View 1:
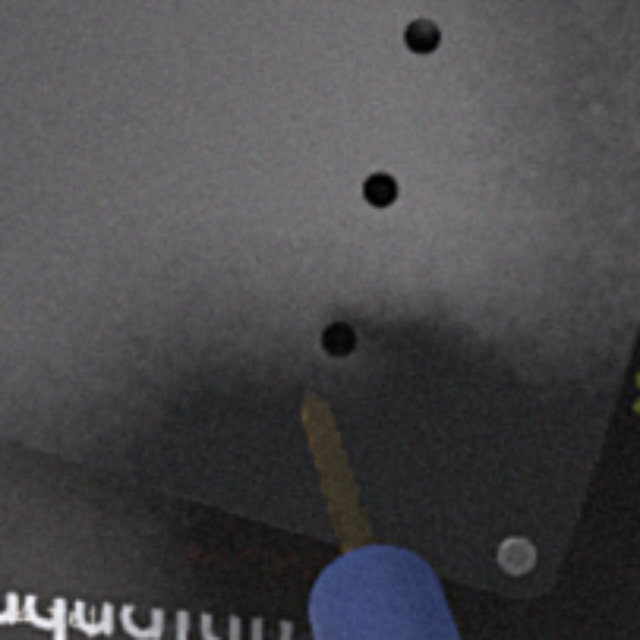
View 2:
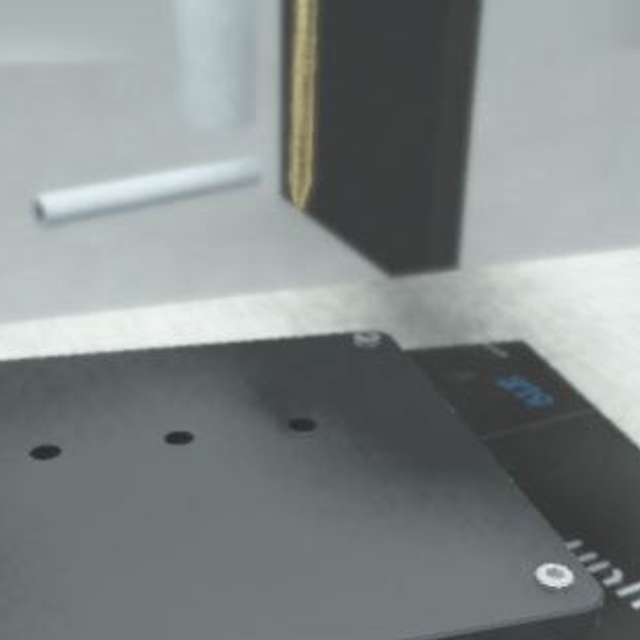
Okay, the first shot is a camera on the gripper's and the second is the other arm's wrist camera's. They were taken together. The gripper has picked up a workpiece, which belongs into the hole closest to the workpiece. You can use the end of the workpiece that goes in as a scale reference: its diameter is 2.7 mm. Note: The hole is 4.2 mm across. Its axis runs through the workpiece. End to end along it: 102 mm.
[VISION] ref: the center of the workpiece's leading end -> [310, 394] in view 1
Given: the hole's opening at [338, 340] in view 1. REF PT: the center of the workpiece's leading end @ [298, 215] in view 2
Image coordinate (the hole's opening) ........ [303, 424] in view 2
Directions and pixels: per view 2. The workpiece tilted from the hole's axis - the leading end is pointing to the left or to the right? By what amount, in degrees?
Left, 1 degree
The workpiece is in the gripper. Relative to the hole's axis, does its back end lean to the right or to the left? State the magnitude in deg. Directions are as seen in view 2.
Right, 1 degree
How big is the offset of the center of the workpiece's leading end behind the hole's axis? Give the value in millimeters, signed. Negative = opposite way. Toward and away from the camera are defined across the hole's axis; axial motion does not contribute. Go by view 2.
0.4
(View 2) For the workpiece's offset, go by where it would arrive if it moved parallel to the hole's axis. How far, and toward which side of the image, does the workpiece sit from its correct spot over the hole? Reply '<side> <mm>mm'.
left 0.9mm
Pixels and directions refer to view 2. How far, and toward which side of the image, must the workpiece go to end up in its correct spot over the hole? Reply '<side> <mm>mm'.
right 0.9mm
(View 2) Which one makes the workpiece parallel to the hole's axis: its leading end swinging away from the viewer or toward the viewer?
Away
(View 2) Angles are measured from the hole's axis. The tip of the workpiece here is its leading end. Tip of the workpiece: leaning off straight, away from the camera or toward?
Toward
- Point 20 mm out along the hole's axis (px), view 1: [316, 376]
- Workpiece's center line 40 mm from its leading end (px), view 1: [374, 600]
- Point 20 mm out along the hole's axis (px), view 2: [304, 293]
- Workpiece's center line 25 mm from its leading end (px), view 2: [305, 7]
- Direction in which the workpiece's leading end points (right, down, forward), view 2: [-0.06, 0.97, 0.24]
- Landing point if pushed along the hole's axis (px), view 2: [296, 423]
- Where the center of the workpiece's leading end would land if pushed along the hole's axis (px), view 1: [345, 335]
